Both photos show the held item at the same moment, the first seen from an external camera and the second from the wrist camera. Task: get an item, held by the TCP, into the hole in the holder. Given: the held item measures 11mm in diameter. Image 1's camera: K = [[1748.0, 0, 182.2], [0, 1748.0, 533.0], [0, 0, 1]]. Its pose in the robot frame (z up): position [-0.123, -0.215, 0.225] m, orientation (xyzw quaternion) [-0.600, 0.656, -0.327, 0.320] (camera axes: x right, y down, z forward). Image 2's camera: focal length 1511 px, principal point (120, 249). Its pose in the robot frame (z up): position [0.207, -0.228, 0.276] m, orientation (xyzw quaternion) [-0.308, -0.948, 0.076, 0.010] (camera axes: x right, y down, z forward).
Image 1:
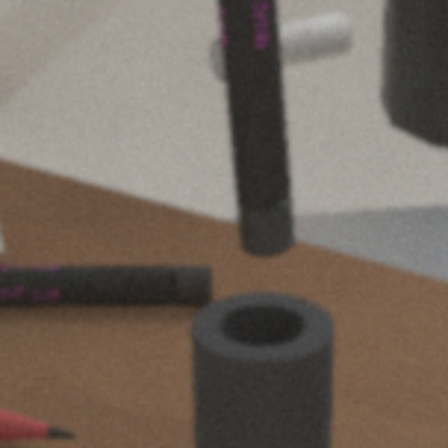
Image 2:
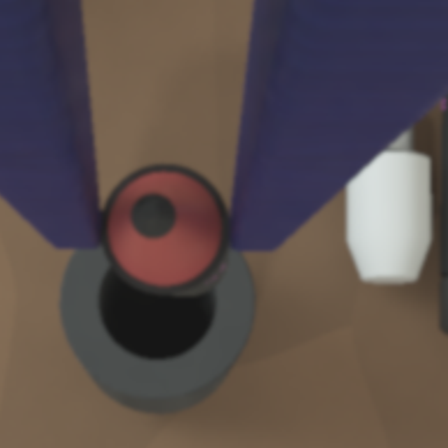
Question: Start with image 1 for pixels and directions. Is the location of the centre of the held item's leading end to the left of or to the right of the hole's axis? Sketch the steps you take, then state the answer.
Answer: Leading end at (268, 248), hole at (262, 325)
Gap along the axis ≈ 20.1 mm
Pushed straight in, it lands at (268, 338)
Its miss has a component of 5.8 px right
Scale that way ≈ 4.89 px/mm
Offset = 5.8 / 4.89 = 1.2 mm
So: Right

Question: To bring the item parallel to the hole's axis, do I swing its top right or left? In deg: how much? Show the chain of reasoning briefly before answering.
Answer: Leading end at (268, 248)
30 mm back along its center line: (255, 98)
If it were straight, that would be at (268, 102)
The difference has a component of 13.1 px left
At about 5.35 px/mm, that's 13.1 / 5.35 = 2.4 mm
Its top leans asin(2.4 / 30) = 5° that way, so its leading end points right
So: Right, 5 deg

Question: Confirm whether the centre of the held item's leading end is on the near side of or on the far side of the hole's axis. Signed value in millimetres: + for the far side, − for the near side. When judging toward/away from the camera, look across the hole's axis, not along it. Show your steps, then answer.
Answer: Leading end at (268, 248), hole at (262, 325)
Gap along the axis ≈ 20.1 mm
Pushed straight in, it lands at (268, 338)
Its miss has a component of 13.8 px to the near side
Scale that way ≈ 2.39 px/mm
Offset = 13.8 / 2.39 = 5.8 mm
So: -5.8

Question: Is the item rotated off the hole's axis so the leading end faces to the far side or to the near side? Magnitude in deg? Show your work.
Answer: Leading end at (268, 248)
30 mm back along its center line: (255, 98)
If it were straight, that would be at (268, 102)
The difference has a component of 5.8 px to the far side
At about 2.04 px/mm, that's 5.8 / 2.04 = 2.8 mm
Its top leans asin(2.8 / 30) = 5° that way, so its leading end points to the near side
So: Near side, 5 deg
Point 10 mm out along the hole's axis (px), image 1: (262, 281)
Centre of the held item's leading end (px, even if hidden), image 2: (189, 256)
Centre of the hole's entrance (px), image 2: (157, 301)
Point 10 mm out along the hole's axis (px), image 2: (157, 292)
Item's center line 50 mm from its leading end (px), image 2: (177, 242)
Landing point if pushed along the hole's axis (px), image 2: (186, 275)
